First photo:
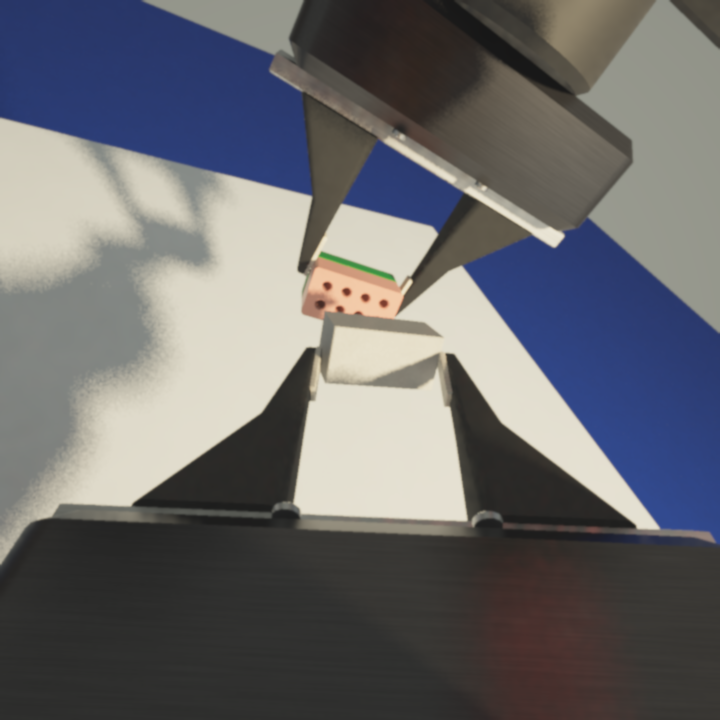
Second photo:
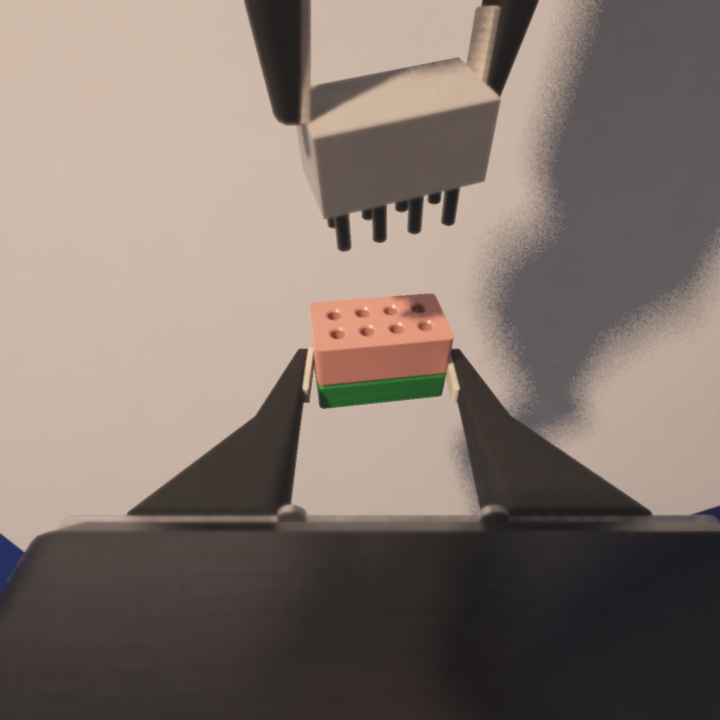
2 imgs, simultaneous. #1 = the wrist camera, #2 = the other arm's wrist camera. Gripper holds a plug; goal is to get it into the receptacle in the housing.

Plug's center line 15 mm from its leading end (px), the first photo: [373, 345]
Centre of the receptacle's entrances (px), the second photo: [379, 320]
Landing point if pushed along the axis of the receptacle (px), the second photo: [383, 328]
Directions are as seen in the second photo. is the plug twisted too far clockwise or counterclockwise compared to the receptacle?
counterclockwise
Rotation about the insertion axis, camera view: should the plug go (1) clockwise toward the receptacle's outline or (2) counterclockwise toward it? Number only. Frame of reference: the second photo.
1
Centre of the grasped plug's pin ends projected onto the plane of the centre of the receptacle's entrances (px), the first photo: [354, 295]
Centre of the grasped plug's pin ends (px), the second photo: [390, 222]
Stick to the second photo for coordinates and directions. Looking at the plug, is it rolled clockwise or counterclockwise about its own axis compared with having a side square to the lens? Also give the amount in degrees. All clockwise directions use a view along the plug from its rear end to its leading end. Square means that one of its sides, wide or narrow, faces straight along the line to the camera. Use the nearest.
20 degrees counterclockwise
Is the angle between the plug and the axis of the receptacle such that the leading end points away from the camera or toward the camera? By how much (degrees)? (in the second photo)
12 degrees away
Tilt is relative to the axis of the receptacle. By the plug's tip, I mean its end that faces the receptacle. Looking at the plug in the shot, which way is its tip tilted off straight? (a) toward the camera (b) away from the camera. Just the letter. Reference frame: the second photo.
b
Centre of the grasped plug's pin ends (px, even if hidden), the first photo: [362, 330]
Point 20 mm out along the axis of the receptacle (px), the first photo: [356, 326]
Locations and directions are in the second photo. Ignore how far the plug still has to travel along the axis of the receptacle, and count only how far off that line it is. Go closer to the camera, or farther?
Farther.
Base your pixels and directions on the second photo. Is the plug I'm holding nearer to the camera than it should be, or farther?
It's nearer than it should be.
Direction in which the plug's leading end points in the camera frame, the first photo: [-0.24, -0.36, 0.90]
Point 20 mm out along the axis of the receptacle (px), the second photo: [383, 256]
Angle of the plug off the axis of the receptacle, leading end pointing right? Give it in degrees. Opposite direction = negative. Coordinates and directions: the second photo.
3
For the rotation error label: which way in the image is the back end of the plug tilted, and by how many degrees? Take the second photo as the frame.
Left, 3°
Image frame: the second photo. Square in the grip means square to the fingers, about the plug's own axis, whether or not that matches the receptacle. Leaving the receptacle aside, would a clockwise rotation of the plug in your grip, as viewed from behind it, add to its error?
Yes
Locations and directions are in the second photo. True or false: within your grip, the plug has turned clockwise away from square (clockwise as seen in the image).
True
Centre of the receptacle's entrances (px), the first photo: [352, 304]
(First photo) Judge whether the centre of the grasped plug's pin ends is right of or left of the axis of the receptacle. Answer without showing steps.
Right
